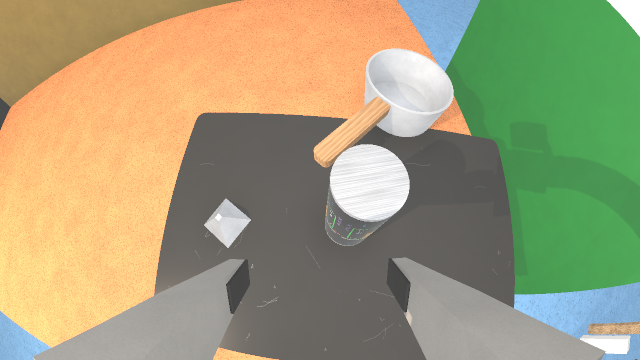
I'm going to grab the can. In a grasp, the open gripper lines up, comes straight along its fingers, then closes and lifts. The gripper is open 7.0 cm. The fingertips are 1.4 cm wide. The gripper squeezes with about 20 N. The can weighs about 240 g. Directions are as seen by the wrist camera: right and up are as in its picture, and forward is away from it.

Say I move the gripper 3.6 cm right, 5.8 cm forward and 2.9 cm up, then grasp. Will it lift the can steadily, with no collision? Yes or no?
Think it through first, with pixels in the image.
Open fingertips: (319, 204) and (414, 202)
Their height above the table: 11.2 cm
Way in: clear.
The fingers overlap it by 2.7 cm from their tips.
Width at the pads: 5.1 cm
Once gripped, the pads press on it about 5° from head-on.
Weight: about 240 g
Center of mass: (356, 207)
The pads can hold that.
Answer: Yes

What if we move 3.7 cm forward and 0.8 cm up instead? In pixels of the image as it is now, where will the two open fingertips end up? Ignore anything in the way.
(264, 240) and (373, 239)

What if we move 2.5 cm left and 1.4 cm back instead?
(193, 277) and (341, 284)
